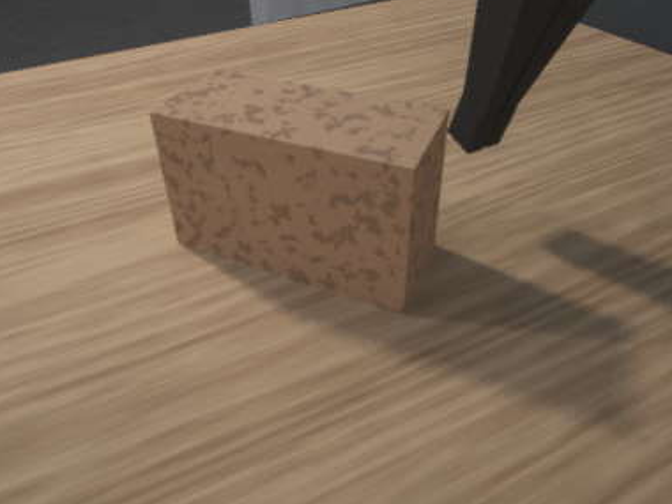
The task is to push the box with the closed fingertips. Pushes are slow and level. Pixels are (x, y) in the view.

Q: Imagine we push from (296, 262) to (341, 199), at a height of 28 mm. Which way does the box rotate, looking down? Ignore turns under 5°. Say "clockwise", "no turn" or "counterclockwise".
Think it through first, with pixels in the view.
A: In the view, it goes mostly up.
The center of mass is at (300, 182). Projected to the push's height, it's at (300, 176).
The push's line passes right of the center of mass.
Pushing up, right of the center of mass, turns it counterclockwise.
Answer: counterclockwise
